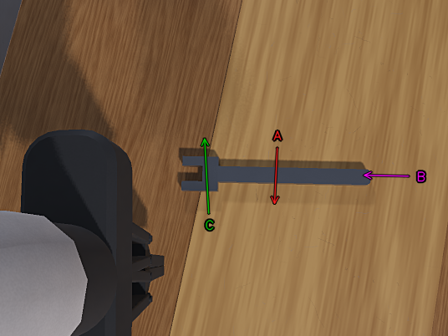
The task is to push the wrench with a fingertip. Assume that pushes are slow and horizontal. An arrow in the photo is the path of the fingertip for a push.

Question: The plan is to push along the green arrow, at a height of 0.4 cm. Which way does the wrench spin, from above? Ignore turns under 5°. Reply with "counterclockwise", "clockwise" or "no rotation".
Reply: clockwise
